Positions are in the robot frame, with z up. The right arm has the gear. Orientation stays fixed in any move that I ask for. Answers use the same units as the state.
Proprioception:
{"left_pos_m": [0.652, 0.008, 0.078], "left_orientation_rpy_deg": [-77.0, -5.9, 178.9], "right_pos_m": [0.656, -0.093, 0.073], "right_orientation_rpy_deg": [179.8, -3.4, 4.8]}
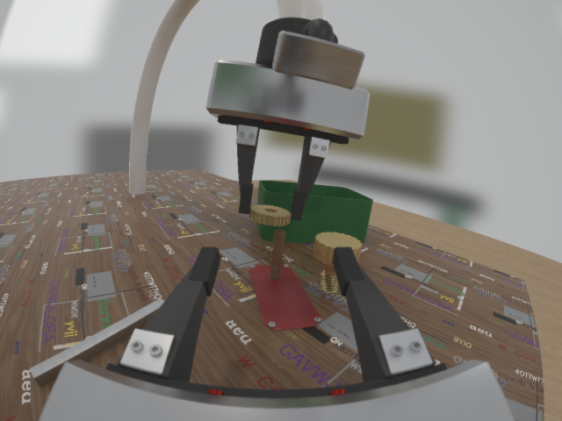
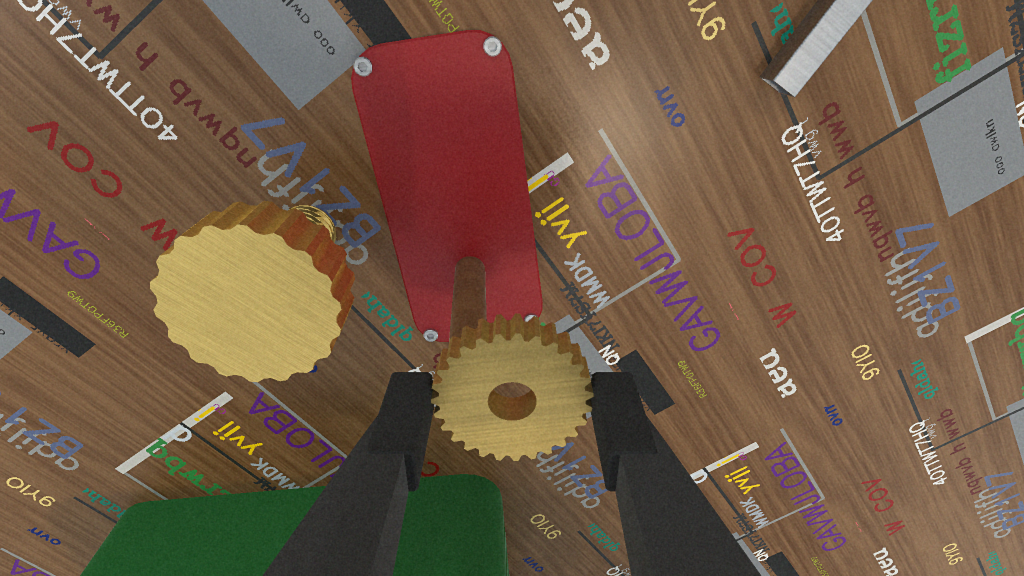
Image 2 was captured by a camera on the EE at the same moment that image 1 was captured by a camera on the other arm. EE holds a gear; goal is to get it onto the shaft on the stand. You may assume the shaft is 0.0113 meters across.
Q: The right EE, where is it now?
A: [0.656, -0.093, 0.073]
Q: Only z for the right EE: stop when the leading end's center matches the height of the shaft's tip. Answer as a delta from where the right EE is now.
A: [0.000, 0.000, -0.012]
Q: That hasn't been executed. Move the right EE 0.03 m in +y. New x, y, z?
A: [0.656, -0.063, 0.073]
